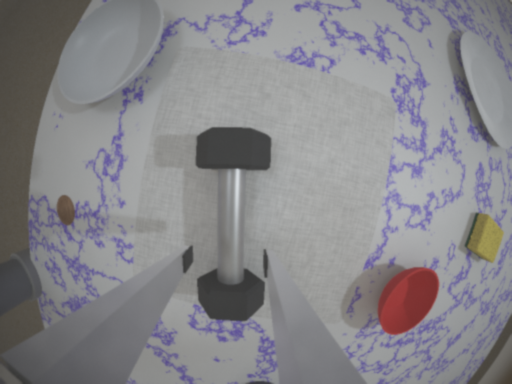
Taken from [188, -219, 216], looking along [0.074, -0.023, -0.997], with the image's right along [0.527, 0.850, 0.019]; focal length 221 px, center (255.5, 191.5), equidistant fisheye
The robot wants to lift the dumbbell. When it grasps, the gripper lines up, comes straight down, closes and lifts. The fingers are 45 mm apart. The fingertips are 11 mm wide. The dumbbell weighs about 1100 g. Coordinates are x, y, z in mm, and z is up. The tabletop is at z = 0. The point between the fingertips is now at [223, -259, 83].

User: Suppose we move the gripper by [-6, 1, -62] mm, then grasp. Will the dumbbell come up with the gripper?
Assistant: Yes

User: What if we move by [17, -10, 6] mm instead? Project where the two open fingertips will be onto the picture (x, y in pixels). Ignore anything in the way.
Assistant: [194, 284] and [264, 288]

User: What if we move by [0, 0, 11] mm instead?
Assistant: [188, 259] and [264, 263]

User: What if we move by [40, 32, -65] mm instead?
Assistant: [263, 247] and [310, 247]

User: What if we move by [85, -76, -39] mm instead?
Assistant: [195, 339] and [239, 343]

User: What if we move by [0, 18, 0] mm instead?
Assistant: [215, 240] and [287, 242]

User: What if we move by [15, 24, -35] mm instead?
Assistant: [239, 239] and [296, 240]

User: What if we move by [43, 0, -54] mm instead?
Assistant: [235, 271] and [284, 272]

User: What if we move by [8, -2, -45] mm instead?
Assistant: [209, 243] and [263, 246]
